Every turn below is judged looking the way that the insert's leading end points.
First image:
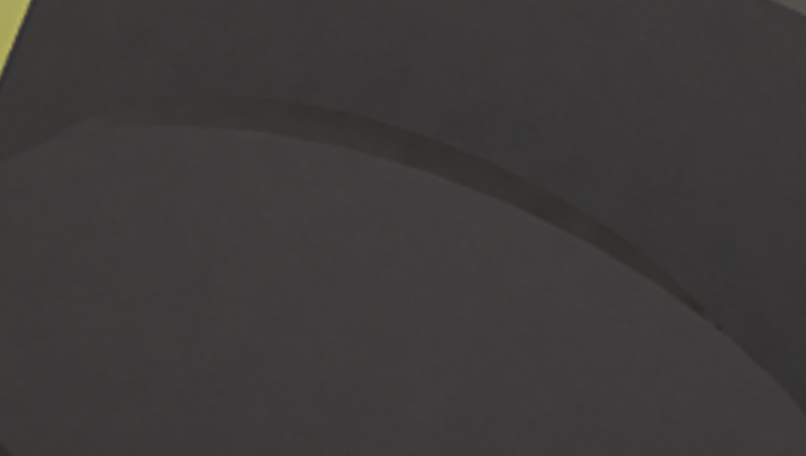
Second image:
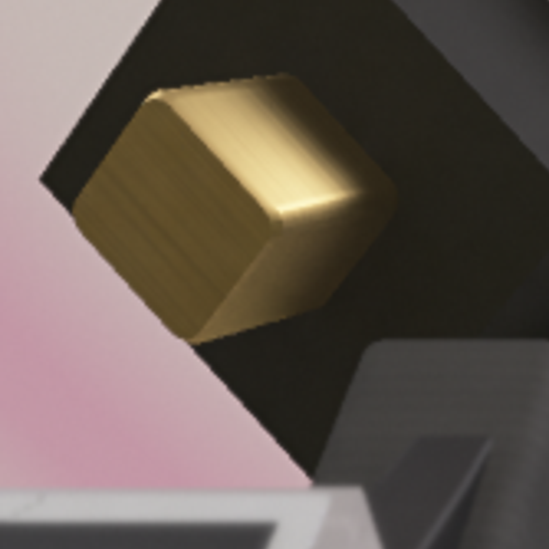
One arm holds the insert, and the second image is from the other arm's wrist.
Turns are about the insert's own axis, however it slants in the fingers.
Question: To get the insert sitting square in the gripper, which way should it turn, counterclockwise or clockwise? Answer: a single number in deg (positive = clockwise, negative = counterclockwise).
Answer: -24
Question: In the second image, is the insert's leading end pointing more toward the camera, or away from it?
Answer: toward
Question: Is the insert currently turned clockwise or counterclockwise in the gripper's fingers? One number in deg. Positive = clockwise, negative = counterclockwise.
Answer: 24
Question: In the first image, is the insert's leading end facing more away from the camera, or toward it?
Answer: away
